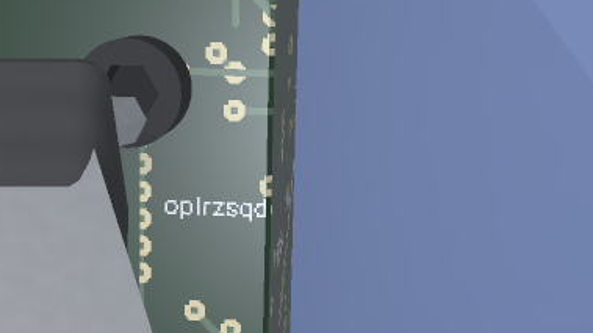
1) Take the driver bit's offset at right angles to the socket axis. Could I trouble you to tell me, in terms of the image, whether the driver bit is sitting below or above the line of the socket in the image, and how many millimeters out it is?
Below, 2 mm
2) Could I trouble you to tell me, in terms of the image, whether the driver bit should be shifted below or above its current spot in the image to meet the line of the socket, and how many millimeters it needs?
Above, 2 mm
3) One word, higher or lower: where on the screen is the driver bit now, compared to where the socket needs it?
lower
